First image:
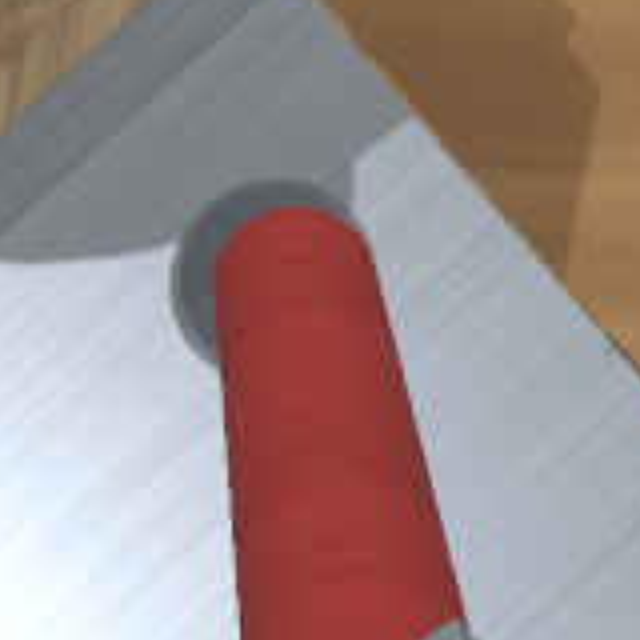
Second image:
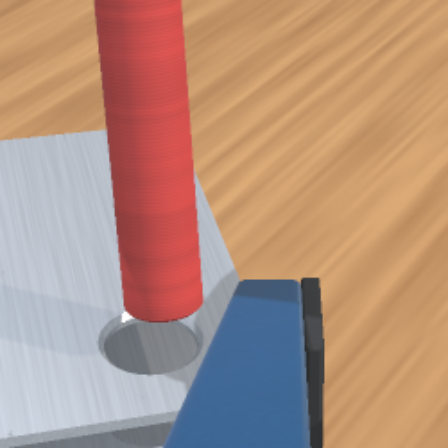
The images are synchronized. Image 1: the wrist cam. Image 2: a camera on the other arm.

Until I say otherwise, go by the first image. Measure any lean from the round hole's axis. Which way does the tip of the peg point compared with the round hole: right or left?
Right

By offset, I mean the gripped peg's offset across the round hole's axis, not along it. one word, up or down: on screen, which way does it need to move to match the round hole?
down

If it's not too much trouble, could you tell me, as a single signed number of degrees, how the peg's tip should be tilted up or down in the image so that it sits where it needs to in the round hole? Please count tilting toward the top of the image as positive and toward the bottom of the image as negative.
-9°

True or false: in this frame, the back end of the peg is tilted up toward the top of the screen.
False
